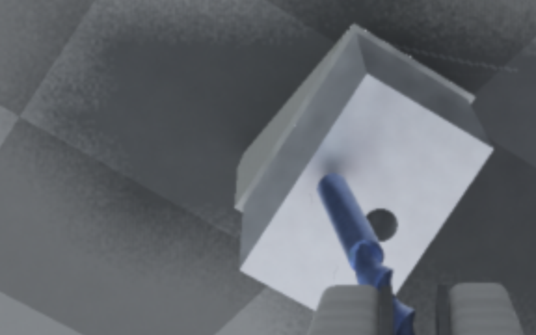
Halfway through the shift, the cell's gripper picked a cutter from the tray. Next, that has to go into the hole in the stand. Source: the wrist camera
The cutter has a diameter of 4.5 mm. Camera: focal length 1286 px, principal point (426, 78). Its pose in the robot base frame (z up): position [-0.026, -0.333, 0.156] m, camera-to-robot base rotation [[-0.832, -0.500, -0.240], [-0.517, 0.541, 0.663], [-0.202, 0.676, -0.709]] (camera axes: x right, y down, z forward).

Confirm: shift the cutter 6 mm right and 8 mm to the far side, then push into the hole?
No. Tilt the cutter's rear end 7 deg left, pivoting on its leading end. Then make that move, and slide it straight in.
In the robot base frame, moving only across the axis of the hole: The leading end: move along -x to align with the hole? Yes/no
Yes
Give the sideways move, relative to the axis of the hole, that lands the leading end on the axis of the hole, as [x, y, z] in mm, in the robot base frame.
[-9.8, 2.0, 1.3]
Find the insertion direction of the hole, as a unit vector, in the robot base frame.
[0.00, 0.55, -0.84]
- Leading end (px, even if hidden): (332, 187)
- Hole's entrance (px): (379, 225)
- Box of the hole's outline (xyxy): [361, 208, 397, 242]
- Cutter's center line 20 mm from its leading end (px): (358, 241)
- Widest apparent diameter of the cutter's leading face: 26 px
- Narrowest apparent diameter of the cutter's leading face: 23 px
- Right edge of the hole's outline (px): (397, 222)
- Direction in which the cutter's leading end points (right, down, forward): [-0.23, -0.26, 0.94]
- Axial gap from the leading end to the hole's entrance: 3 mm
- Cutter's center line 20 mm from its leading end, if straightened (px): (339, 243)
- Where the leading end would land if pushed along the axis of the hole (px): (331, 179)
